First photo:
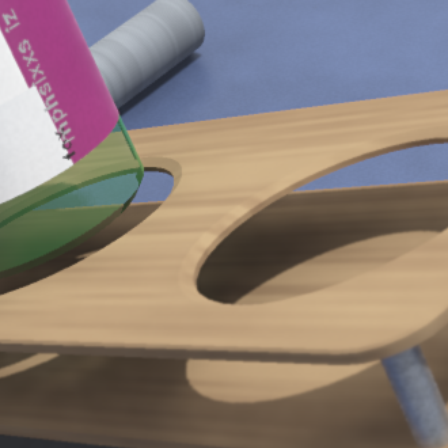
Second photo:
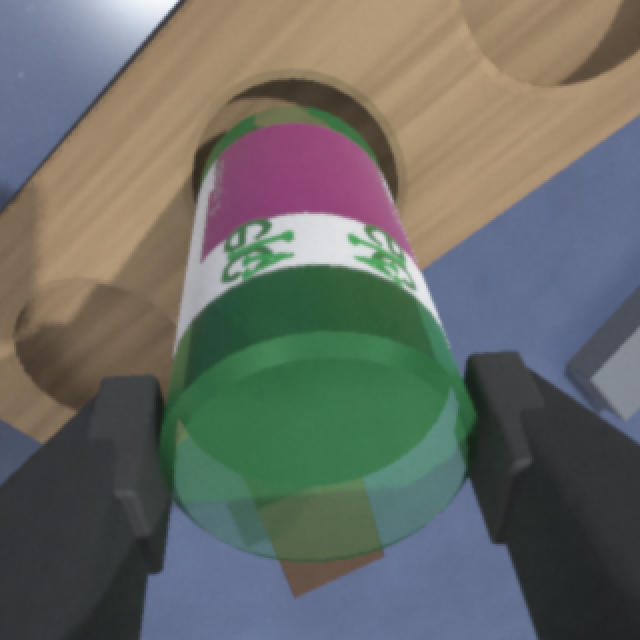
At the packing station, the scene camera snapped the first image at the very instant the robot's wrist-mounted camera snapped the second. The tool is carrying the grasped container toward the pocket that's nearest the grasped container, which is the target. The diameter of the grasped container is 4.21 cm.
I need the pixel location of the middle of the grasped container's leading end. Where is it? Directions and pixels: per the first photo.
(40, 225)
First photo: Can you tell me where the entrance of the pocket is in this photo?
(50, 227)
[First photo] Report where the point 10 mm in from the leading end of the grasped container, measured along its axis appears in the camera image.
(15, 176)
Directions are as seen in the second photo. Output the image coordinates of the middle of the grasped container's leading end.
(293, 203)
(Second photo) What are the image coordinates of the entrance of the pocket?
(296, 195)
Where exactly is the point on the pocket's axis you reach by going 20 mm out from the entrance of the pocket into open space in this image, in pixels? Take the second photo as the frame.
(297, 235)
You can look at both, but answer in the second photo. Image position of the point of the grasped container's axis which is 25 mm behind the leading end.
(299, 254)
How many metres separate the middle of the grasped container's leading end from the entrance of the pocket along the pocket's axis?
0.0009 m
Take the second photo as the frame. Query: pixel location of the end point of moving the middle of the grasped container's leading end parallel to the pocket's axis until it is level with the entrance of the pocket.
(293, 201)
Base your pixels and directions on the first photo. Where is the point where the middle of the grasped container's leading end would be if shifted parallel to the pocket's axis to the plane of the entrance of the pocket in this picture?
(42, 230)
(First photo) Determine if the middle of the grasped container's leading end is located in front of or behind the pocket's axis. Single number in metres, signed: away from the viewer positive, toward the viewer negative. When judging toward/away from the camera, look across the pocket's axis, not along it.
0.0008
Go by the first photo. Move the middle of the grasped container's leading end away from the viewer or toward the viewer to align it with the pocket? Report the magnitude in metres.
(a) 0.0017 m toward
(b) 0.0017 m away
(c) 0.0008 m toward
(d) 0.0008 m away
c
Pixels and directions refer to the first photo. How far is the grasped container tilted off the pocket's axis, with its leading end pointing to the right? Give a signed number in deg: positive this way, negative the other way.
0
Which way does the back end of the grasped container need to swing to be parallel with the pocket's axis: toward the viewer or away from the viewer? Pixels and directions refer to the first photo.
Away
